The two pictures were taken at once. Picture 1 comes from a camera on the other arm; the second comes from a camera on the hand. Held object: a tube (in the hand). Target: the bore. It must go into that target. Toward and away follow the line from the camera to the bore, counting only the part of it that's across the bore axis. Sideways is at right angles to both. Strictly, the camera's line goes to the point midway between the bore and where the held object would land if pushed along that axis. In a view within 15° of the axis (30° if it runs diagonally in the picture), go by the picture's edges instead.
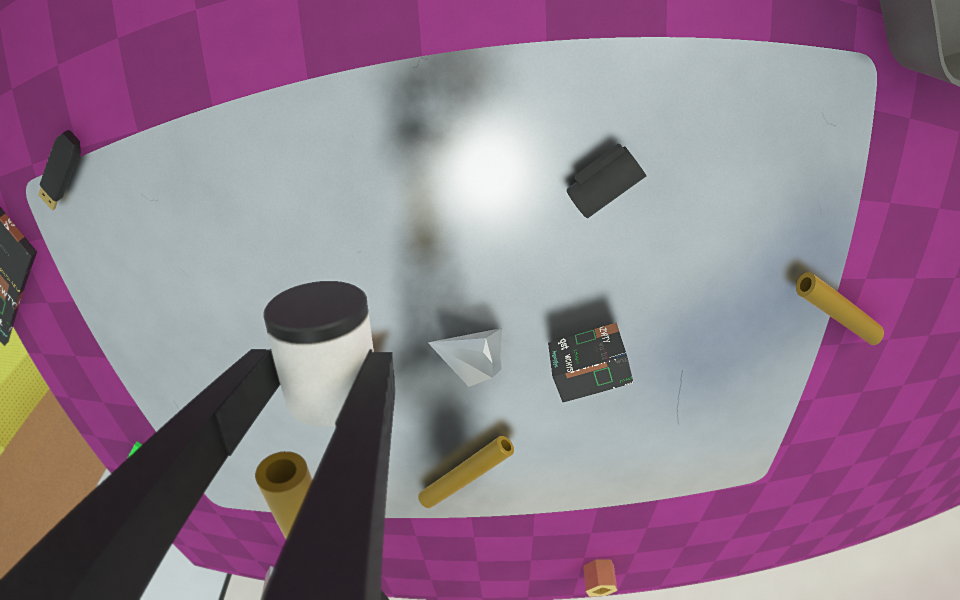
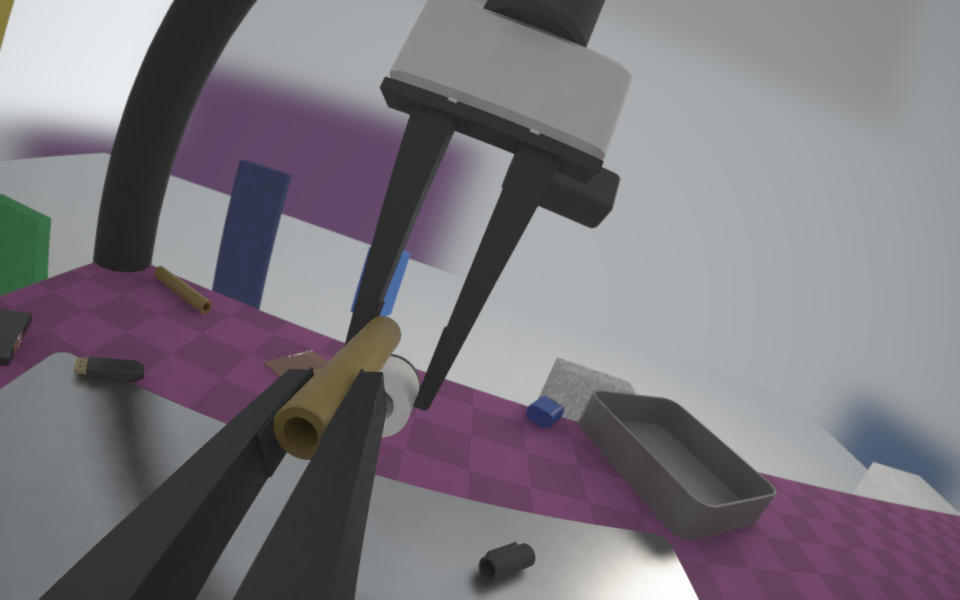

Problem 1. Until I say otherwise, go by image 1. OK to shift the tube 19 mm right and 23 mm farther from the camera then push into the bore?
No. Swing the tube's tail end 2° closer to the camera, pivoting on its leading end. Then make that move, and push it straight in.
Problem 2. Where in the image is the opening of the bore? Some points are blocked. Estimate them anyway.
[332, 395]
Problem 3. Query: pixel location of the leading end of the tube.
[280, 471]
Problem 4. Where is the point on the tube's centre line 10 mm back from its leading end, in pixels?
[291, 496]
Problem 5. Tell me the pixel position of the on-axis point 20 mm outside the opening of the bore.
[344, 446]
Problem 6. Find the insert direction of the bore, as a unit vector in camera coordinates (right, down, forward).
[0.00, -0.89, -0.46]
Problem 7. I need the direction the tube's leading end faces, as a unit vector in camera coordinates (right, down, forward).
[-0.01, -0.87, -0.50]
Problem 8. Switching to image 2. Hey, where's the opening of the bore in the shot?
[375, 406]
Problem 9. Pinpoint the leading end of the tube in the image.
[383, 333]
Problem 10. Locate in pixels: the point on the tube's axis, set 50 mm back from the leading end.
[341, 383]
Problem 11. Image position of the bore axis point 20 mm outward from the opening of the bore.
[362, 427]
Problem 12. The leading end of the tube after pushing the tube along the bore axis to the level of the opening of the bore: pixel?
[384, 333]
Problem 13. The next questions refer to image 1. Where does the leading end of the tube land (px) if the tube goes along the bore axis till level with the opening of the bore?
[279, 467]
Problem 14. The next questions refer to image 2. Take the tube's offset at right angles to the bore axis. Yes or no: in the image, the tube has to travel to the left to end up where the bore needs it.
Yes
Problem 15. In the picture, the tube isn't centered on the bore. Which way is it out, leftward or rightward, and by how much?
Rightward, 5 mm
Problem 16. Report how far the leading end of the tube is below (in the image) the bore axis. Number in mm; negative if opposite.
-29
